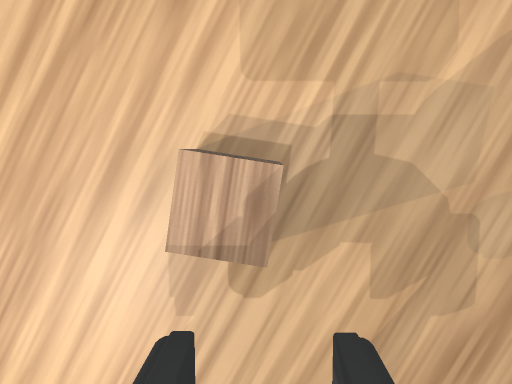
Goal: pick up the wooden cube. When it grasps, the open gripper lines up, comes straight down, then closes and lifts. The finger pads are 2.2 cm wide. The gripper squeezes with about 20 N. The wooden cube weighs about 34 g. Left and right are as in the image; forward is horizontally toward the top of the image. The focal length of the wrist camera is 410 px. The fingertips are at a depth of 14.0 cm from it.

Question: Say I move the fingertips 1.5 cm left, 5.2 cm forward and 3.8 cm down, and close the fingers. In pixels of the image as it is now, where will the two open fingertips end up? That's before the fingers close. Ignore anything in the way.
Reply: [173, 201] and [284, 201]

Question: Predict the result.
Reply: It's held firmly, and lifts cleanly.

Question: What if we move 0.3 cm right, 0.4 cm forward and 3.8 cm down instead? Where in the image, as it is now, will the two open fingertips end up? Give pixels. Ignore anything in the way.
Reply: [216, 311] and [324, 312]

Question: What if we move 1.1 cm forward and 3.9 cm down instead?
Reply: [209, 294] and [317, 295]
